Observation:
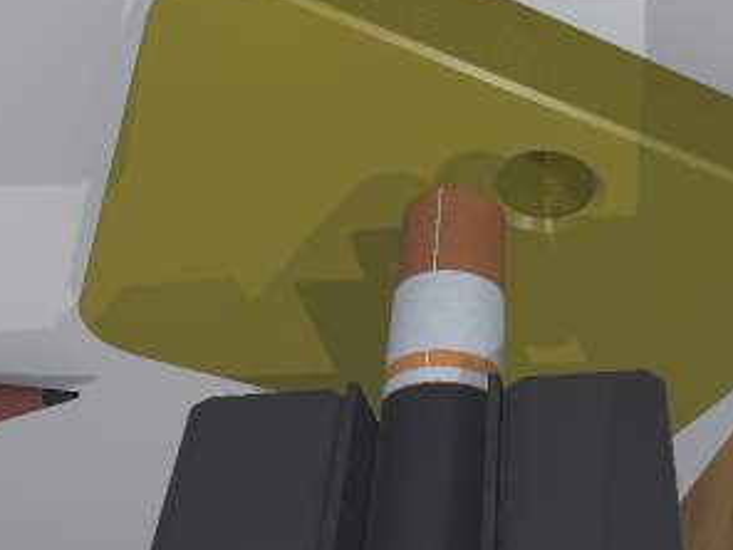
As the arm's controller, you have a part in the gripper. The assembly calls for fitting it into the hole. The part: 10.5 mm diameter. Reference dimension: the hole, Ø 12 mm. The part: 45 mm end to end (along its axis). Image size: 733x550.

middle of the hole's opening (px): (545, 193)
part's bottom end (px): (454, 216)
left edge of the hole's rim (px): (494, 188)
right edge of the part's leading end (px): (503, 218)
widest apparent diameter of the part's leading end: 99 px
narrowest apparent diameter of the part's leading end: 58 px
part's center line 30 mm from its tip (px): (434, 517)
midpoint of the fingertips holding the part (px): (443, 425)
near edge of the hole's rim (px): (550, 158)
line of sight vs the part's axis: 54.0°
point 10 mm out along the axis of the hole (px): (542, 260)
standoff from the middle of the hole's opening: 10.8 mm
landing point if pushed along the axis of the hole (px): (465, 142)
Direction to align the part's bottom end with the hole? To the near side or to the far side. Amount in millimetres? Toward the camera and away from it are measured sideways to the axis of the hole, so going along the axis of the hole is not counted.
far side, 7.1 mm
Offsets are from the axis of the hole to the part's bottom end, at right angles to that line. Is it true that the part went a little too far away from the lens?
No
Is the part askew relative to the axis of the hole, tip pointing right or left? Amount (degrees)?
left, 3.2°
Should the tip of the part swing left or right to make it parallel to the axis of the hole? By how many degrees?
right, 3.2°
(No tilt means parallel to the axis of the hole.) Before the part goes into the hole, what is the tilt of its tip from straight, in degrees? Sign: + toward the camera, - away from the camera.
+4.5°
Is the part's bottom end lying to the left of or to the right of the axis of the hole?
left
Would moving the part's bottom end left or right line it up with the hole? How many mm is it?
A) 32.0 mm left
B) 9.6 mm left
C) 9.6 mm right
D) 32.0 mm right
C
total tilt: 5.5°
